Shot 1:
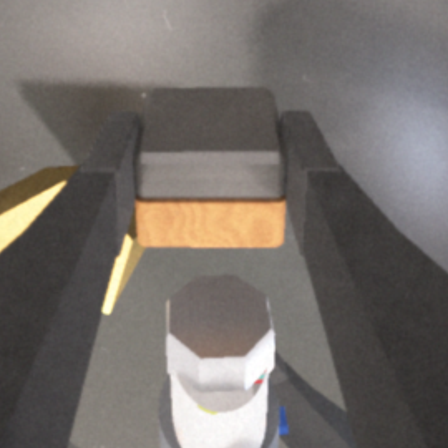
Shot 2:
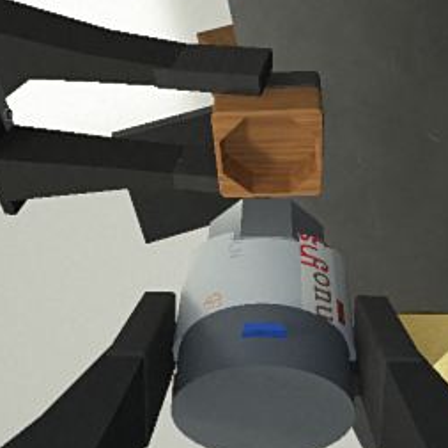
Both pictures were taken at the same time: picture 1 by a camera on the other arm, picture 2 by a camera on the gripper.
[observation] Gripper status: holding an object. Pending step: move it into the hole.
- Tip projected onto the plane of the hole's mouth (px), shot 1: [219, 201]
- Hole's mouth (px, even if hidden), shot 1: [210, 200]
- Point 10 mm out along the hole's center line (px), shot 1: [210, 232]
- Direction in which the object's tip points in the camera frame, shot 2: [0.02, -0.68, 0.74]
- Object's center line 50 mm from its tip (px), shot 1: [218, 434]
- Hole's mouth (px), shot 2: [269, 156]
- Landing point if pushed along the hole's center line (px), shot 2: [267, 150]
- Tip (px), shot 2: [266, 237]

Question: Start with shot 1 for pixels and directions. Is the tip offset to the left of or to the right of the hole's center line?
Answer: Right

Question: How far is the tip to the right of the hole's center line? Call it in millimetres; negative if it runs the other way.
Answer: 2.2
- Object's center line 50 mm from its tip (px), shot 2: [262, 413]
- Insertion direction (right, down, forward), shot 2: [0.02, -0.68, 0.74]
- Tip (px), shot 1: [218, 313]
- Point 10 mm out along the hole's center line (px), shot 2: [268, 177]

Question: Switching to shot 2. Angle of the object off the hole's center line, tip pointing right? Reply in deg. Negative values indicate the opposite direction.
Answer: 0.0
